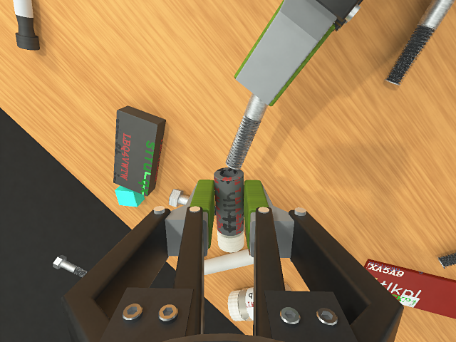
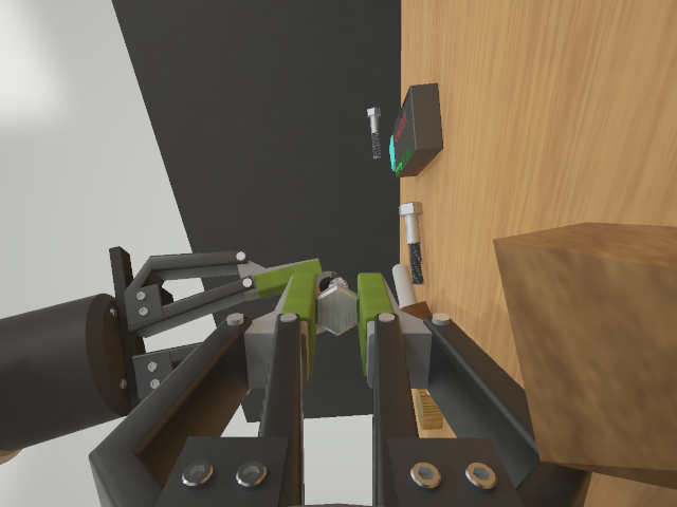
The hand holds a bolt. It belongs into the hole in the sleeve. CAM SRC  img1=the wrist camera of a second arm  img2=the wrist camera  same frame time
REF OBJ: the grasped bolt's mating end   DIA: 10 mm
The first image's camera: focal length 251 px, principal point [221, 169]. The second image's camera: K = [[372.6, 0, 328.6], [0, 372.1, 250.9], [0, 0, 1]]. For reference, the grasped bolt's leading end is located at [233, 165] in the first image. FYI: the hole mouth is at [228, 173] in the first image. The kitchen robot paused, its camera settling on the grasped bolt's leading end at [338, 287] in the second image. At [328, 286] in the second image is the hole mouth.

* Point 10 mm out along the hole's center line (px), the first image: [228, 156]
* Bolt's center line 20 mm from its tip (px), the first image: [245, 134]
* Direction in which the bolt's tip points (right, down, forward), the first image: [-0.31, 0.80, 0.52]
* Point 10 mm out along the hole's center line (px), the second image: [328, 281]
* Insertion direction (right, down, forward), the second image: [0.02, 0.33, 0.94]
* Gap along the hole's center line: 3 mm
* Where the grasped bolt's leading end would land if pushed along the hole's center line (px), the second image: [338, 288]
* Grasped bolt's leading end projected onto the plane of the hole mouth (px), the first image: [233, 169]
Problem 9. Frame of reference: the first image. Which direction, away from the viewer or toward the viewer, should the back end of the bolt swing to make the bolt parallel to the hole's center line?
Away
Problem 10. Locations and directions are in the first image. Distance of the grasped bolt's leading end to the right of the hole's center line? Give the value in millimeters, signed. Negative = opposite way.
3
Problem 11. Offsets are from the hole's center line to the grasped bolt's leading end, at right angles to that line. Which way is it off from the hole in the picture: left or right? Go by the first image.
Right
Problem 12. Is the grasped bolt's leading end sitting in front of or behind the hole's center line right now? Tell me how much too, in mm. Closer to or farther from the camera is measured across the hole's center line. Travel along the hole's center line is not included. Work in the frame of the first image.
Behind, 4 mm
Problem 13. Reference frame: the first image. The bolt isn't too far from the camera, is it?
Yes, it is.
